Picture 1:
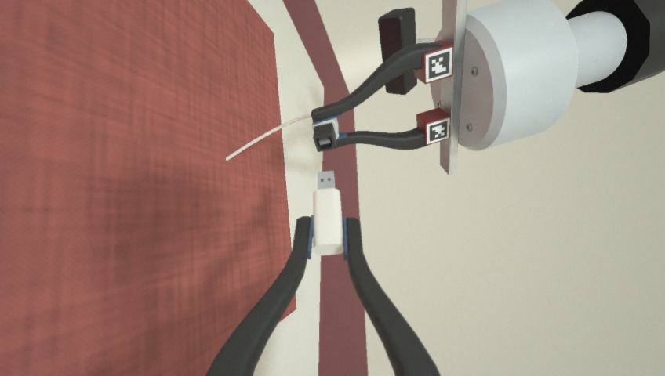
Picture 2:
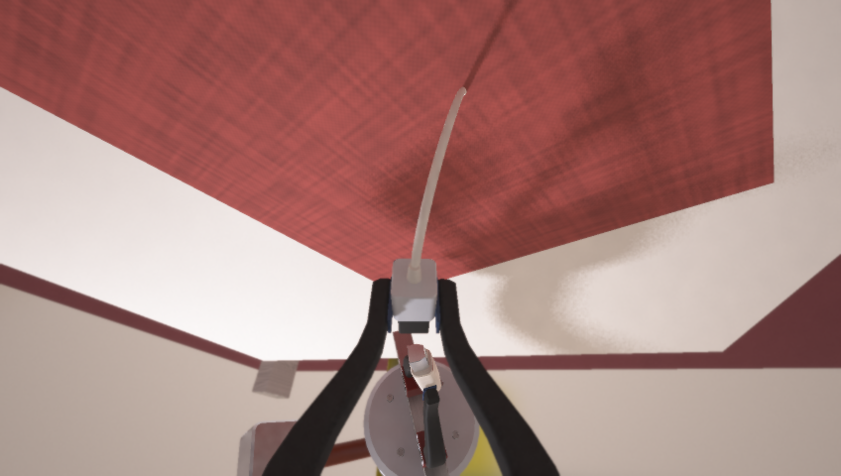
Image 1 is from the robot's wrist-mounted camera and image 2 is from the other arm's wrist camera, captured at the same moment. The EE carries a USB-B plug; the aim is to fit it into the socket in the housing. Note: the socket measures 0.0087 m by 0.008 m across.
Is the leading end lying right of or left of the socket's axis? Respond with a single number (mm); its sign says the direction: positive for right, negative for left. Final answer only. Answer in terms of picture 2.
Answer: +1
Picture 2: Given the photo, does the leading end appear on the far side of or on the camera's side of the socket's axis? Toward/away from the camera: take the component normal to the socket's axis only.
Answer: camera's side
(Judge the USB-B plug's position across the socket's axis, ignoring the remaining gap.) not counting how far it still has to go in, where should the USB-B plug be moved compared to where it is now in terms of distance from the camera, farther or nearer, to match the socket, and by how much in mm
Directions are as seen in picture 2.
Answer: farther, 1 mm
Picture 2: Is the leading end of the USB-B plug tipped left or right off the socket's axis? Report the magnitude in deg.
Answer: left, 12 degrees
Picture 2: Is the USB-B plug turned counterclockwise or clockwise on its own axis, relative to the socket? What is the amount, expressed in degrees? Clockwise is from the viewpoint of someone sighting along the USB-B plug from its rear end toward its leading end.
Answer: clockwise, 8 degrees
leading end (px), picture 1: (326, 175)
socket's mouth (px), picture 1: (324, 143)
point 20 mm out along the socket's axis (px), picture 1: (323, 163)
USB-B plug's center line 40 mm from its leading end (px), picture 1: (328, 249)
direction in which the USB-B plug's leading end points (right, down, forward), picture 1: [-0.03, -0.78, 0.63]
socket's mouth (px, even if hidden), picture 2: (413, 319)
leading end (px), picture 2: (416, 352)
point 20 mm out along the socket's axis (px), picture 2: (413, 340)
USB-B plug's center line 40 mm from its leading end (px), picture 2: (430, 380)
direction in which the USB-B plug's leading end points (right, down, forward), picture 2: [-0.19, -0.65, -0.74]
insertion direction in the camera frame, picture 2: [0.01, -0.66, -0.75]
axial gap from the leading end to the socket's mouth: 30 mm
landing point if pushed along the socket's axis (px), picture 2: (416, 322)
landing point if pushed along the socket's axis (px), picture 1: (327, 144)
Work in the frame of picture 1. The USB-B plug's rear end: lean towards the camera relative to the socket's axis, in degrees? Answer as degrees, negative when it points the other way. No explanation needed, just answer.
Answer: -11
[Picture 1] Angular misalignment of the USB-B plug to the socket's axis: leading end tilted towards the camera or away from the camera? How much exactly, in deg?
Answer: towards, 11 degrees
